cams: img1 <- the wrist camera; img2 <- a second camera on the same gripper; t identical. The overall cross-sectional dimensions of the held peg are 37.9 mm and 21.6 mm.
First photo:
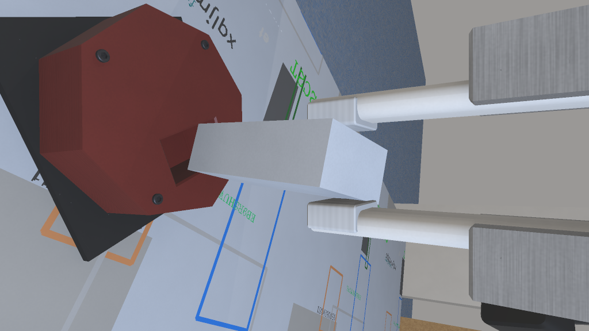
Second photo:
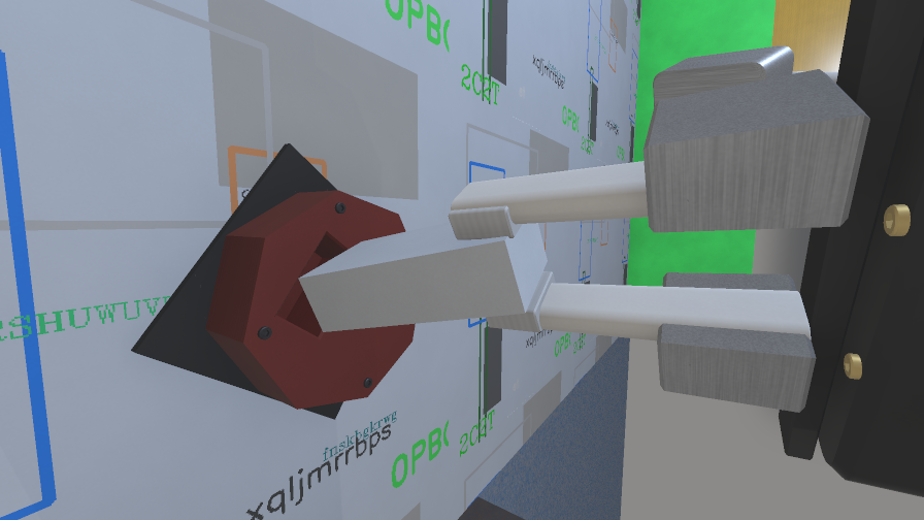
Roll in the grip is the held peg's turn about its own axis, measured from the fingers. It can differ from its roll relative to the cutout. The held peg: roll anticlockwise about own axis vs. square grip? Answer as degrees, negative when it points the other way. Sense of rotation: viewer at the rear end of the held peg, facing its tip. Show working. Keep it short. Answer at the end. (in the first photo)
Across its tip, its midline runs from (221, 177) to (231, 135)
Square in the fingers, that would run from (225, 178) to (227, 134)
So it's rolled about 13° clockwise
Answer: -13

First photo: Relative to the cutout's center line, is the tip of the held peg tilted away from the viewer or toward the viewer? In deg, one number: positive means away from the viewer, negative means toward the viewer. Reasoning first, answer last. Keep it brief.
If it were straight, the held peg would be seen about 49° from end-on
It's seen about 36° from end-on
Its rear end leans 49 - 36 = 13° toward the viewer, so its tip points away from the viewer
Answer: 13

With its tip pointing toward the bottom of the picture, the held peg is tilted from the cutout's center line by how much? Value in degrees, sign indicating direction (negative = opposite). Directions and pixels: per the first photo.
-4

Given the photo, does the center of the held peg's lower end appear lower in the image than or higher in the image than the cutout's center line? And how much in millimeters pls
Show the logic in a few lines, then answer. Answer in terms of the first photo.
Tip at (226, 156), cutout at (197, 148)
Gap along the axis ≈ 18.3 mm
Pushed straight in, it lands at (199, 158)
Its miss has a component of 9.4 px toward the bottom of the picture
Scale that way ≈ 1.92 px/mm
Offset = 9.4 / 1.92 = 4.9 mm
Answer: 4.9 mm lower

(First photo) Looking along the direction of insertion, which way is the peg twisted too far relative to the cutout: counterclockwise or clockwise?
clockwise

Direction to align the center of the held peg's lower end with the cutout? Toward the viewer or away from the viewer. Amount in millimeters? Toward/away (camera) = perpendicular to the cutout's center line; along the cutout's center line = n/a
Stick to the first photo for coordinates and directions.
0.7 mm toward
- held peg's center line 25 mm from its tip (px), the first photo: (259, 159)
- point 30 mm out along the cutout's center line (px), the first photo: (243, 145)
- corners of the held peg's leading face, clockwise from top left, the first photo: (198, 123), (259, 146), (250, 184), (187, 169)
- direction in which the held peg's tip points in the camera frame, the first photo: [-0.75, -0.07, 0.66]
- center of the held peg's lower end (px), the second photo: (344, 282)
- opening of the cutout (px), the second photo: (323, 285)
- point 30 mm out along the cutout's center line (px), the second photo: (371, 293)
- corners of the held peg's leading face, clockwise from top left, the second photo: (298, 278), (361, 241), (379, 286), (323, 332)
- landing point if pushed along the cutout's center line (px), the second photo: (315, 278)

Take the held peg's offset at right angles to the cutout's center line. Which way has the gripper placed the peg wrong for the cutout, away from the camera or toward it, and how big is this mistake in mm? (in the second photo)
Toward the camera, 4.2 mm.

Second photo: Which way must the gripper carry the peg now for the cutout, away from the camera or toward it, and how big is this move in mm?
Away from the camera, 4.2 mm.

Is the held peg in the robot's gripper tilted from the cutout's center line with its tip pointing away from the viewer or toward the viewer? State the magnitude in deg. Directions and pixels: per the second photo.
6° toward
